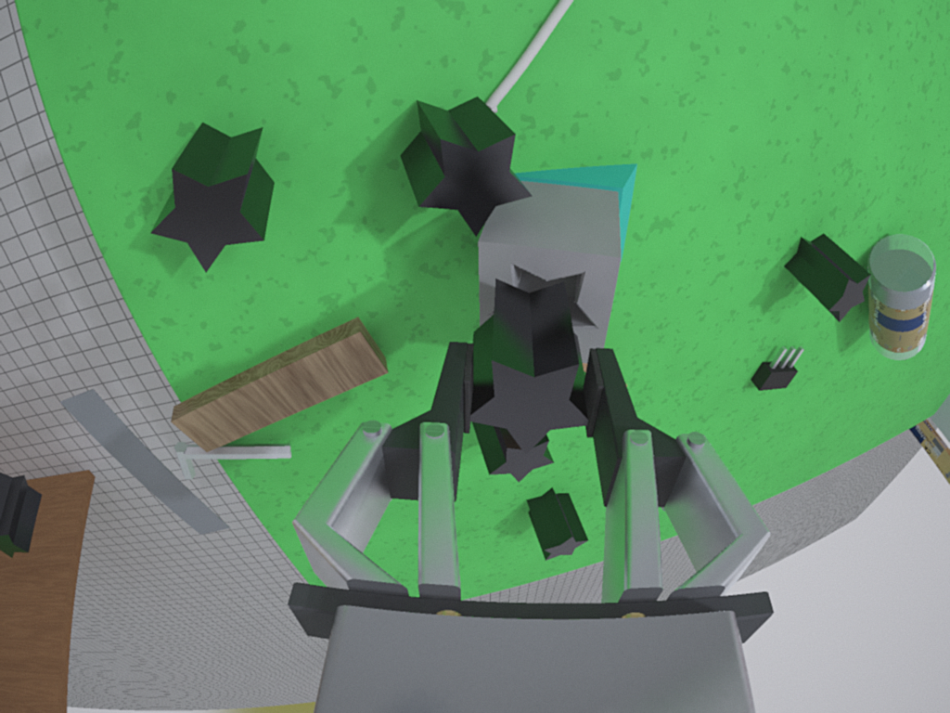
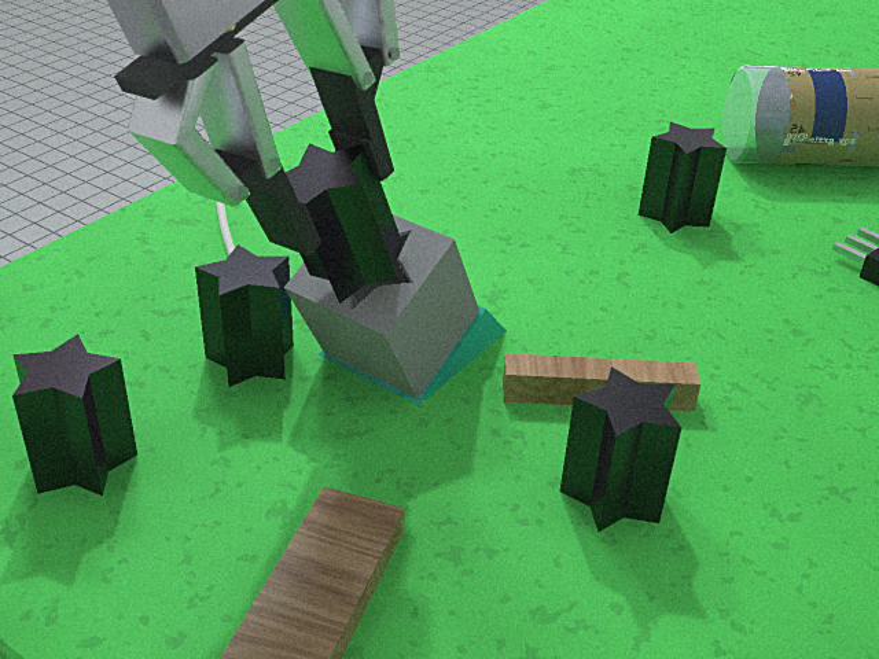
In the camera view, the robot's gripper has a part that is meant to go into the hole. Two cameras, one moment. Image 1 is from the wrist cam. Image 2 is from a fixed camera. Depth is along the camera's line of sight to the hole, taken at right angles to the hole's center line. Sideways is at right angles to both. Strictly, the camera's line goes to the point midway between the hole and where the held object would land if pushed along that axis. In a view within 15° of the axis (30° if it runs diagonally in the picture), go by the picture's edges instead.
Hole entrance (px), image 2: [368, 263]
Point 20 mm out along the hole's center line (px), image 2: [353, 232]
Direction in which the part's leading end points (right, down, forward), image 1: [0.06, -0.60, 0.80]
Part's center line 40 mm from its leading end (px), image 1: [530, 393]
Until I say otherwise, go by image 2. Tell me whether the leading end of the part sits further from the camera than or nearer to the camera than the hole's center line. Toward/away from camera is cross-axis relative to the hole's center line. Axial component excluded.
Nearer
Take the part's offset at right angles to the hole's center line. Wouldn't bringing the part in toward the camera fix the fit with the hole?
No
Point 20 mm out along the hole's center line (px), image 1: [538, 344]
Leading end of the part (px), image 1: [527, 319]
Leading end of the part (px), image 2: [359, 266]
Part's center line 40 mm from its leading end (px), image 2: [325, 185]
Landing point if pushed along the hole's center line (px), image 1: [529, 309]
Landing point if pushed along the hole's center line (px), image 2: [363, 275]
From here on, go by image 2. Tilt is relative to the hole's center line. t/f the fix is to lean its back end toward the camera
true
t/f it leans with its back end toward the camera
false
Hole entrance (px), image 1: [544, 307]
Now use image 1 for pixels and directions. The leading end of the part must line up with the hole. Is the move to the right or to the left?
Right
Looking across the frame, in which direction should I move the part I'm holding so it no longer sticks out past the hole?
To the right.
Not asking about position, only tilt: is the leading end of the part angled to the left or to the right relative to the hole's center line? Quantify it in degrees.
Left, 8 deg
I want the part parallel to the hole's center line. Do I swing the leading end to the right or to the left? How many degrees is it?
Right, 8 deg
